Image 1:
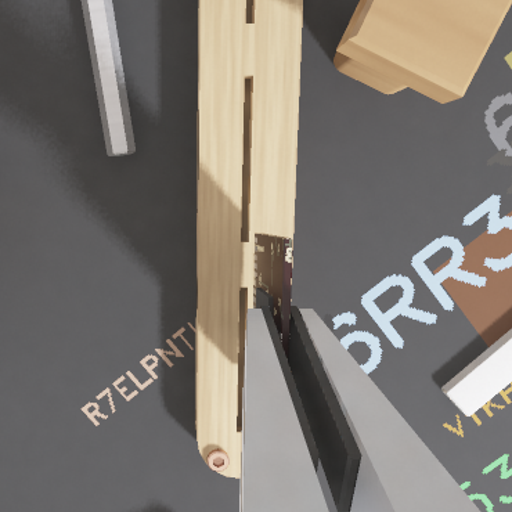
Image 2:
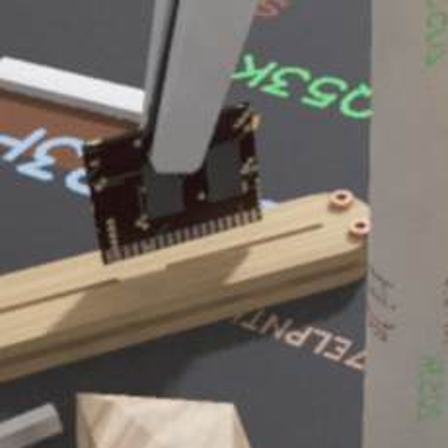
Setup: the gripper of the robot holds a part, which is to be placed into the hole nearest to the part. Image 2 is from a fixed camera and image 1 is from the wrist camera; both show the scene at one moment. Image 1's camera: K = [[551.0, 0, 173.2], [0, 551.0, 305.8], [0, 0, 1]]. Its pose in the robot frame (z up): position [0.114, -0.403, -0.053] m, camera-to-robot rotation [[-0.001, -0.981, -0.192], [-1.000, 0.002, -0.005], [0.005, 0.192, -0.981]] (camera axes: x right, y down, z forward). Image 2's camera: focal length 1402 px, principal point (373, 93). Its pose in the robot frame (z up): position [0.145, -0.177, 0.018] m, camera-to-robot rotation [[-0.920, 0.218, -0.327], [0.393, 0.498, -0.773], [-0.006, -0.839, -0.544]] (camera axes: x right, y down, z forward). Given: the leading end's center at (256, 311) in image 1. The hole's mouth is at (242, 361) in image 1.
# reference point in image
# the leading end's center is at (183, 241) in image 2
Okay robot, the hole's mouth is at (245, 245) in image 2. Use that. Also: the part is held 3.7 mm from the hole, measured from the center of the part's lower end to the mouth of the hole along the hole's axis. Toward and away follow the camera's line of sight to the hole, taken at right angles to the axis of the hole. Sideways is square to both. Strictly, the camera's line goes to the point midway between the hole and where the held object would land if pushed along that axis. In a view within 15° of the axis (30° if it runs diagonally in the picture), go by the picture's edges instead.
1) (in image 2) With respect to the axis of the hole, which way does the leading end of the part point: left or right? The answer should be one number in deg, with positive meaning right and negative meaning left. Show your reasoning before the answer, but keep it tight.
Leading end at (183, 241)
10 mm back along its center line: (178, 206)
If it were straight, that would be at (180, 206)
The difference has a component of 1.5 px left
At about 4.53 px/mm, that's 1.5 / 4.53 = 0.3 mm
Its tail end leans asin(0.3 / 10) = 2° that way, so its leading end points right
Answer: 2
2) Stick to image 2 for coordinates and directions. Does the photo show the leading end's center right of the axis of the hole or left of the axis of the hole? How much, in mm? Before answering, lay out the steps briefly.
Leading end at (183, 241), hole at (245, 245)
Gap along the axis ≈ 3.7 mm
Pushed straight in, it lands at (185, 254)
Its miss has a component of 60.9 px left
Scale that way ≈ 4.39 px/mm
Offset = 60.9 / 4.39 = 13.9 mm
Answer: Left, 13.9 mm
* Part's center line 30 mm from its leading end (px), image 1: (282, 339)
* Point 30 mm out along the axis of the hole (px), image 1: (261, 405)
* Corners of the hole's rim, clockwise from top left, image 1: (239, 287), (248, 287), (244, 432), (236, 432)
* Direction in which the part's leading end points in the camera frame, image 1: [-0.02, -0.16, 0.99]
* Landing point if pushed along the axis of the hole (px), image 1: (253, 308)
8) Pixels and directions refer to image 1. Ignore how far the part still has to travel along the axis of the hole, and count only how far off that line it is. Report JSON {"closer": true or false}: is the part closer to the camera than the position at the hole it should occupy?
{"closer": true}
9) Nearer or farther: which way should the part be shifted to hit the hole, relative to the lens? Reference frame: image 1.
Farther
